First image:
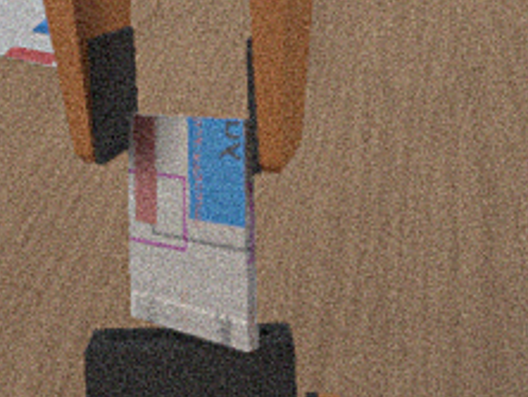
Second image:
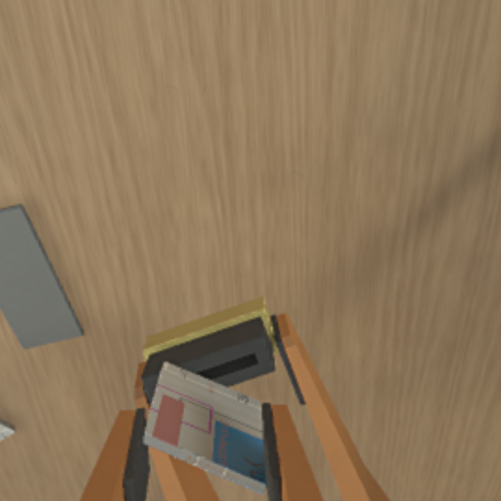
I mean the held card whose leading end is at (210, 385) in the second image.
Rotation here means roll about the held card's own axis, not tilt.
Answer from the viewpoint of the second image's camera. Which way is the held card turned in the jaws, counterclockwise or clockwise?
Clockwise

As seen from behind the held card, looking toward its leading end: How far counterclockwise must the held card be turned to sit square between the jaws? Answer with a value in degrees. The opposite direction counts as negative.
24
